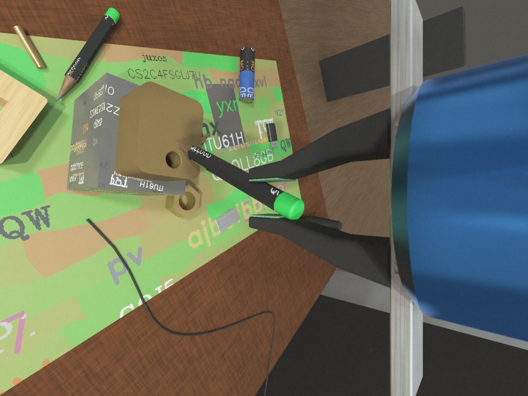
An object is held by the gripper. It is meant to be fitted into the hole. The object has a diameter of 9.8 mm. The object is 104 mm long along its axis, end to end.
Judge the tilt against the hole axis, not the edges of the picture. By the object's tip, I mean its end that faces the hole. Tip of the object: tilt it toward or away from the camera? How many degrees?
Toward, 8.2°

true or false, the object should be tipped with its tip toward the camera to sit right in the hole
true

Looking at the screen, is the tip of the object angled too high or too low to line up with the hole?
Too high

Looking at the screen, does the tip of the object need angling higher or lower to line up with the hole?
Lower

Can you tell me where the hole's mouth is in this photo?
(174, 159)

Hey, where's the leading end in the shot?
(175, 143)

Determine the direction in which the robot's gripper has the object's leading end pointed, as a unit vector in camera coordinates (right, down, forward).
[-0.69, -0.40, 0.60]

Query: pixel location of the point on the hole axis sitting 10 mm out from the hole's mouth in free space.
(182, 158)

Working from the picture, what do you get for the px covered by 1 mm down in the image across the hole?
1.5

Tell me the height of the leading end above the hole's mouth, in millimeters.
5.4 mm

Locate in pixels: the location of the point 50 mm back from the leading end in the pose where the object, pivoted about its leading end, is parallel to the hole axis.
(226, 129)

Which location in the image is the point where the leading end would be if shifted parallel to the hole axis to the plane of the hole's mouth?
(171, 144)

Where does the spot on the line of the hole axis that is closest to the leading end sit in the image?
(178, 159)
